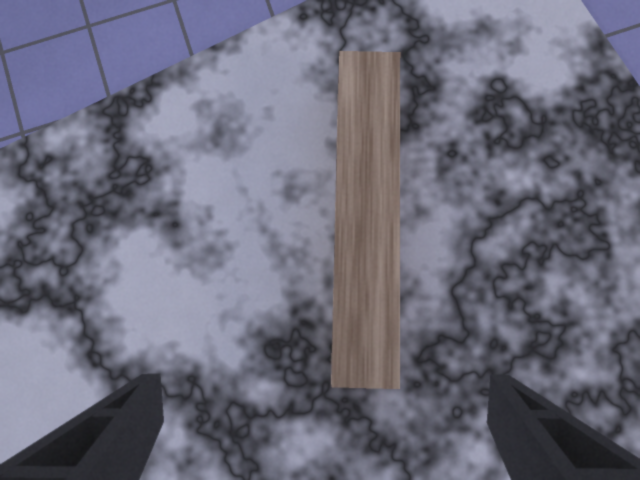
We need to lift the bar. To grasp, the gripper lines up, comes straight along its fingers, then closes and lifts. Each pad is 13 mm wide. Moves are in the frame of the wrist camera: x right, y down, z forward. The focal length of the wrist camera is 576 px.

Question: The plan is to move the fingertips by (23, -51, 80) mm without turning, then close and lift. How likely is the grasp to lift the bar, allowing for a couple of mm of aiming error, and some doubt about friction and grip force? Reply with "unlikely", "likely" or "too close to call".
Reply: likely

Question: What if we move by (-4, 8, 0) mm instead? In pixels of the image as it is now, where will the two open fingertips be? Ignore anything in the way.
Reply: (145, 431) and (470, 432)

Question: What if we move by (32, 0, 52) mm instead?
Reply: (299, 355) and (537, 355)

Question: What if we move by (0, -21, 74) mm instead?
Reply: (216, 286) and (430, 287)
